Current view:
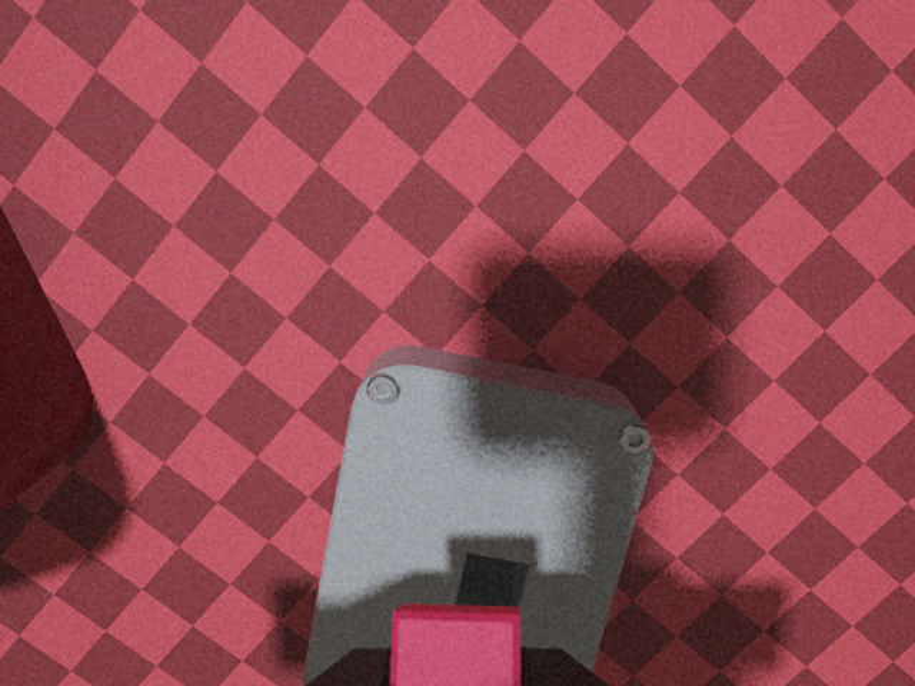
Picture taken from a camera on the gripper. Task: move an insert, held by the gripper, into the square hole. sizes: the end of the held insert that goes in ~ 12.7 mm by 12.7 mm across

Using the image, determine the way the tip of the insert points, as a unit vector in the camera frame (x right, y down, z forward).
[0.08, 0.24, 0.97]
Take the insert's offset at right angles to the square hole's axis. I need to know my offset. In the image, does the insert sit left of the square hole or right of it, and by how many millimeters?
Left of it, 4 mm
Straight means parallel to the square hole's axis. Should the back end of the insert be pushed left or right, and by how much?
Right, 3°
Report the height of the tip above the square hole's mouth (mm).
20 mm
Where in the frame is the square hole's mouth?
[491, 587]
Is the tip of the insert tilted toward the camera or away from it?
away
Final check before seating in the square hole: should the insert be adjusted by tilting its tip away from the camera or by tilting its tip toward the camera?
It should be adjusted by tilting its tip 28° toward the camera.
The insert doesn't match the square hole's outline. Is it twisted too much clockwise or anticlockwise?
anticlockwise
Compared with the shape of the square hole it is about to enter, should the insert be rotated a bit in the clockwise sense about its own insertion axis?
Yes
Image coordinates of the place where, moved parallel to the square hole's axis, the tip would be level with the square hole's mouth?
[470, 581]
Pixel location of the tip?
[472, 641]
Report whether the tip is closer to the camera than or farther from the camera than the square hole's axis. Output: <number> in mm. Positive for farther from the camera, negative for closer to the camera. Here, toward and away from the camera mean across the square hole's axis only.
-2
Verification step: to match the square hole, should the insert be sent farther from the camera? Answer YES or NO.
YES
